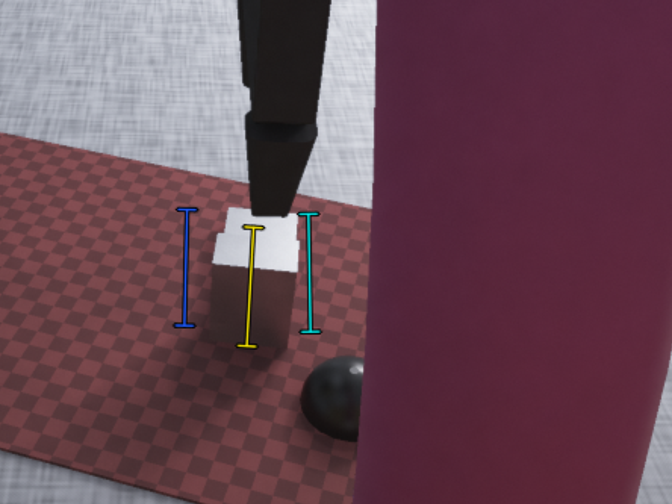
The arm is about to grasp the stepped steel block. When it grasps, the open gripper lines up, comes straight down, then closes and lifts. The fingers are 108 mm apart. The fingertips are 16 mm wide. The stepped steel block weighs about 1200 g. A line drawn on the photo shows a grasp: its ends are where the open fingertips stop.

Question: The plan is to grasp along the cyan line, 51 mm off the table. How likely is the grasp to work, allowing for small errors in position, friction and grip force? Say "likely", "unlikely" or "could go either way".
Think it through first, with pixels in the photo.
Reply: Open fingertips: [310, 331] and [308, 214]
Way in: clear.
The fingers overlap it by 12 mm from their tips.
They only catch its edge, so the first finger pushes it aside.
Answer: unlikely
